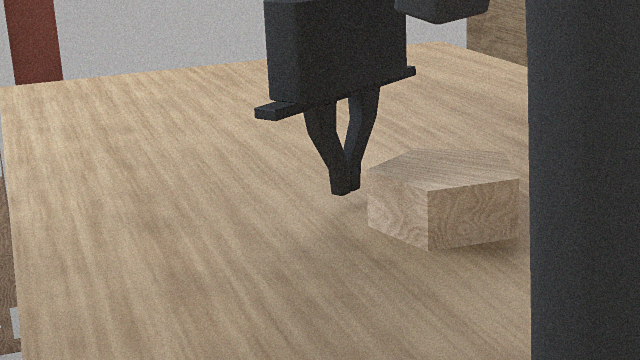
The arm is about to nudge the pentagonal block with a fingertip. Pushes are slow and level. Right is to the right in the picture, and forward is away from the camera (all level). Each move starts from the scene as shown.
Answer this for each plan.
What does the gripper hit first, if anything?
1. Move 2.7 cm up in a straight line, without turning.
Nothing
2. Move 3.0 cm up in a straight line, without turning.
Nothing
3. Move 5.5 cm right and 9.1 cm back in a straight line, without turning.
The pentagonal block
